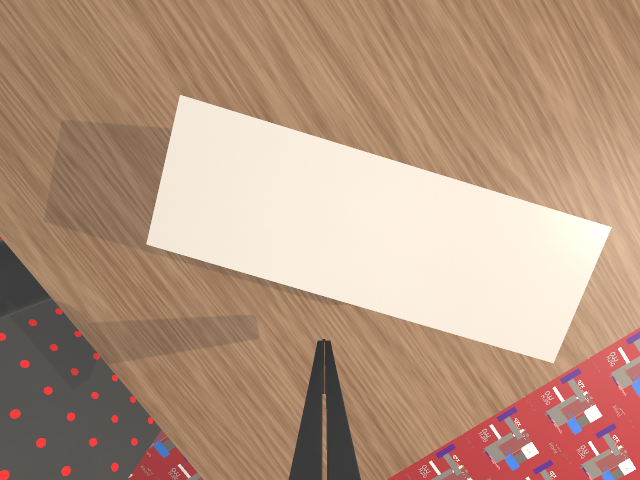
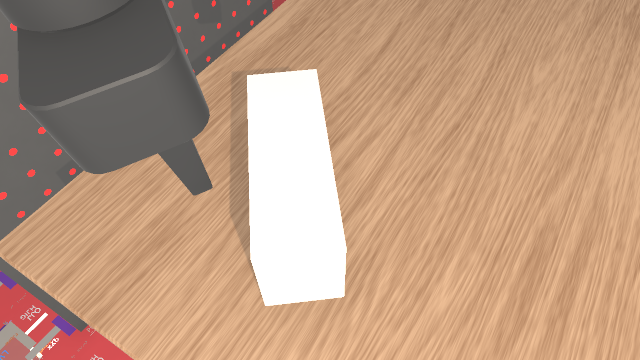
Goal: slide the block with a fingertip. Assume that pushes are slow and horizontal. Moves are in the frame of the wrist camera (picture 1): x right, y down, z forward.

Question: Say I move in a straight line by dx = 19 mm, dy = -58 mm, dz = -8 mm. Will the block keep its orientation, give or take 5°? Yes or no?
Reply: Yes

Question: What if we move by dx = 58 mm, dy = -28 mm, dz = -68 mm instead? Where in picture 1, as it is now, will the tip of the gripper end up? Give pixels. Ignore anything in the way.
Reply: (529, 335)

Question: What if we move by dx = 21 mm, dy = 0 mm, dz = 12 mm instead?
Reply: (362, 343)
